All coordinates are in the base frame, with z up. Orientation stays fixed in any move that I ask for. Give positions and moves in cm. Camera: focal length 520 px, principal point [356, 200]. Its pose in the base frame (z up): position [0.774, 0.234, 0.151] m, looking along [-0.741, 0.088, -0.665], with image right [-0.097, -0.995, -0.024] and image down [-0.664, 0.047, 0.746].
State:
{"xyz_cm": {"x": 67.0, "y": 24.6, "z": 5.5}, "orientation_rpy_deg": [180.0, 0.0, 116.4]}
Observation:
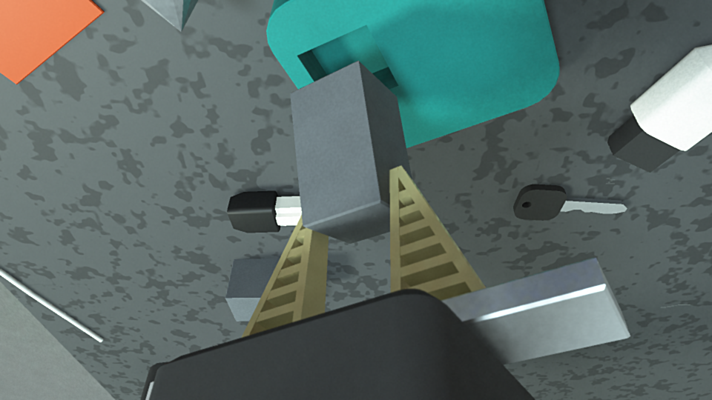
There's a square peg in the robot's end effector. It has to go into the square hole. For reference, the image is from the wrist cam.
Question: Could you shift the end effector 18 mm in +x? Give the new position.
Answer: {"x": 68.8, "y": 24.6, "z": 5.5}

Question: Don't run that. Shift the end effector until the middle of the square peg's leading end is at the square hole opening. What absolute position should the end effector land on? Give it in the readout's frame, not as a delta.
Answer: {"x": 66.9, "y": 24.5, "z": 4.1}
